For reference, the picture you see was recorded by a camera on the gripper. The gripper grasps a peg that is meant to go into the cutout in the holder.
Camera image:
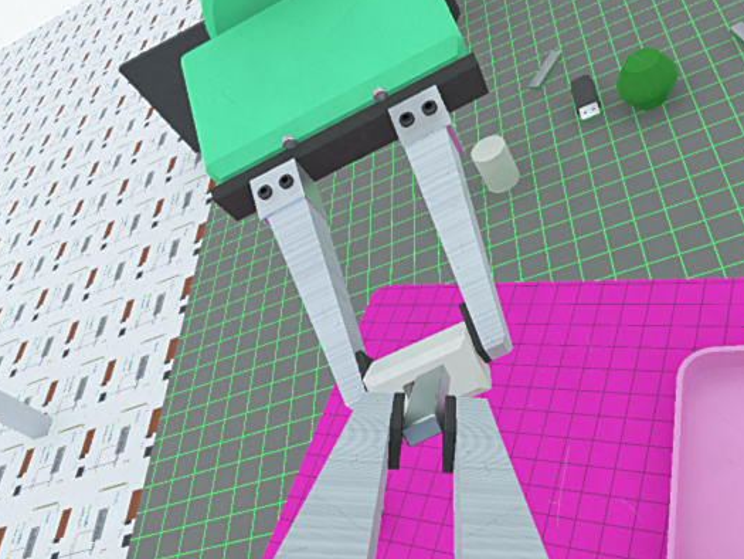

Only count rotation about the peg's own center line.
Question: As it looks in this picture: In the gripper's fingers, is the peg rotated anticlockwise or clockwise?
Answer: anticlockwise
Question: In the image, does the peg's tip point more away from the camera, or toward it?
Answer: away
